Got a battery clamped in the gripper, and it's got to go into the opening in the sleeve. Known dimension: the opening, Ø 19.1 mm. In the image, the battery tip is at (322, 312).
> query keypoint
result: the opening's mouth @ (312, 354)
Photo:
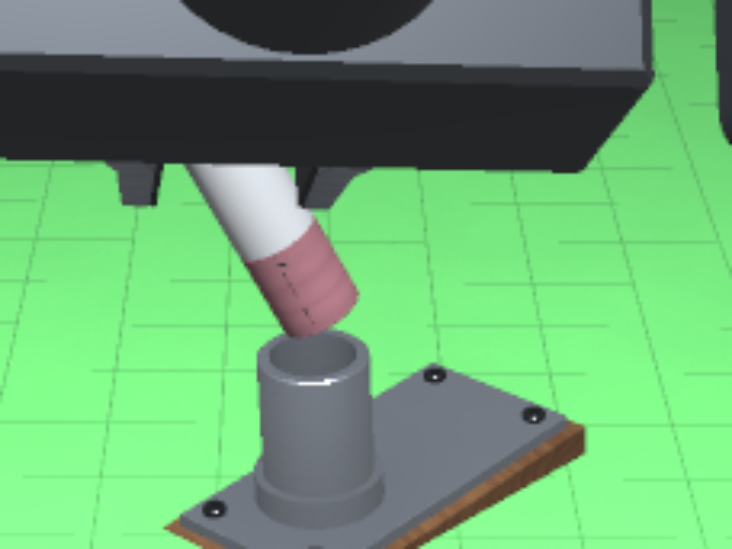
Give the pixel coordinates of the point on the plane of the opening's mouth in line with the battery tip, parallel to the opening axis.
(323, 349)

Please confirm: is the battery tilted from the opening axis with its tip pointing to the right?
Yes

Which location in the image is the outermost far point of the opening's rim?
(311, 333)

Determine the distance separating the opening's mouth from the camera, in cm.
60.1 cm

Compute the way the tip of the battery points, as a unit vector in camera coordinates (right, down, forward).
[0.47, 0.81, 0.34]

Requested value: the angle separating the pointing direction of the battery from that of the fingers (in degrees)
59

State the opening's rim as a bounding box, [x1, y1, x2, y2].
[269, 333, 356, 376]

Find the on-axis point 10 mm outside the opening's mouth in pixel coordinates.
(310, 313)

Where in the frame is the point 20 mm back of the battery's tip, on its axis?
(278, 239)

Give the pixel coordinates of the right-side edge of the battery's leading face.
(359, 294)

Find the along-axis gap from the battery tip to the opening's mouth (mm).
9.1

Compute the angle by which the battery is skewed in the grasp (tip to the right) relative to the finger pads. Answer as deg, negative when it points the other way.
+31

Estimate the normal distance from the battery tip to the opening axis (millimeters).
3.1

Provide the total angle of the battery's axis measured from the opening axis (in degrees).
25
